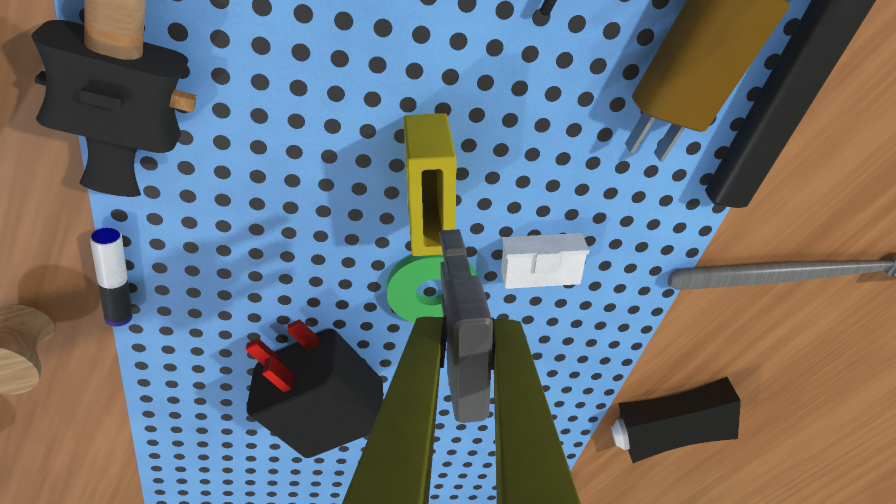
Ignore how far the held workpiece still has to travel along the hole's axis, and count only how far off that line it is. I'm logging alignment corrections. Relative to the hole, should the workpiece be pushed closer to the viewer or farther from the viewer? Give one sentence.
It should be pushed closer to the viewer.

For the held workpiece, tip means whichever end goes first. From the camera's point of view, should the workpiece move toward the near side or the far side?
Toward the near side.

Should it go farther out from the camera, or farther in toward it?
Farther in toward the camera, 2.3 mm.

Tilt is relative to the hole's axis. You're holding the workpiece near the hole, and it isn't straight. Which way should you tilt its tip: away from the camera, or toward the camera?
toward

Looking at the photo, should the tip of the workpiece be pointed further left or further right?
It should be pointed further right.

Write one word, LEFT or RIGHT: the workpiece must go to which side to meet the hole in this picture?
LEFT

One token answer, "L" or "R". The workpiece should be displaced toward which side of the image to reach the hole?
L
